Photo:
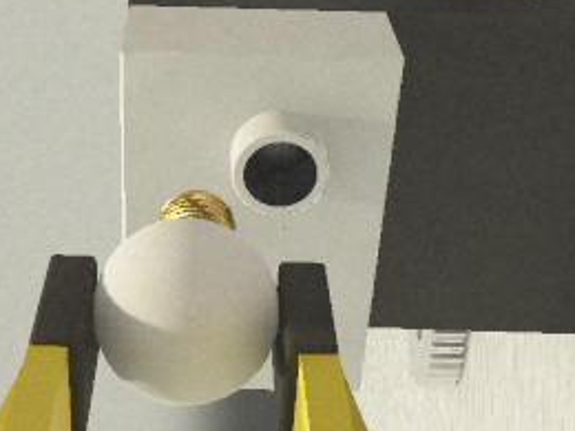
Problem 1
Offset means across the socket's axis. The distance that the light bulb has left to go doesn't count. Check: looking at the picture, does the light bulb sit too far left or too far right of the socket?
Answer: Too far left

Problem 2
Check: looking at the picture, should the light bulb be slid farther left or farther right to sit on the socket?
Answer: Farther right

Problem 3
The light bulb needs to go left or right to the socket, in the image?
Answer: Right

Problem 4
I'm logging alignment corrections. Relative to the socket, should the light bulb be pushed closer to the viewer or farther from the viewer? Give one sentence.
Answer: It should be pushed farther from the viewer.

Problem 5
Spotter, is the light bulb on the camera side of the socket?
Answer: Yes

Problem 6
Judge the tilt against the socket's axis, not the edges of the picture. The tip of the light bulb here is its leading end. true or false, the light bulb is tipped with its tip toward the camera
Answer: false

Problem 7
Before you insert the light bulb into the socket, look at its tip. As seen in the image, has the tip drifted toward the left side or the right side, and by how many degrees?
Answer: The right side, 1.6 degrees

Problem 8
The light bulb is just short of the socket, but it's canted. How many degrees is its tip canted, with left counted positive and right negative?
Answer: -1.6°

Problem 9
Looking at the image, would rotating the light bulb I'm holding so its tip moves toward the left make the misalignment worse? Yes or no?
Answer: No
